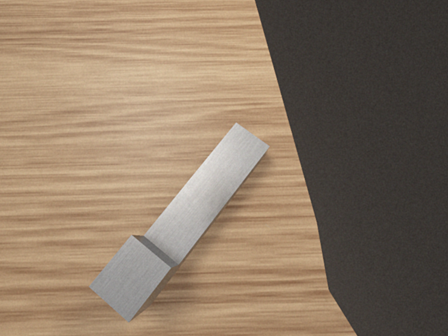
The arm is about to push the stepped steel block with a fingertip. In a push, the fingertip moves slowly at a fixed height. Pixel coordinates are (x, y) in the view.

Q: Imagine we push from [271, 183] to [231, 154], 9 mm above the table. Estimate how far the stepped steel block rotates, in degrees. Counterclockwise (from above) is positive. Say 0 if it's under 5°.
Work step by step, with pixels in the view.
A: In the view, it goes mostly left.
The center of mass is at [180, 226].
The push's line passes above the center of mass.
Pushing left, above the center of mass, turns it counterclockwise.
Answer: 21
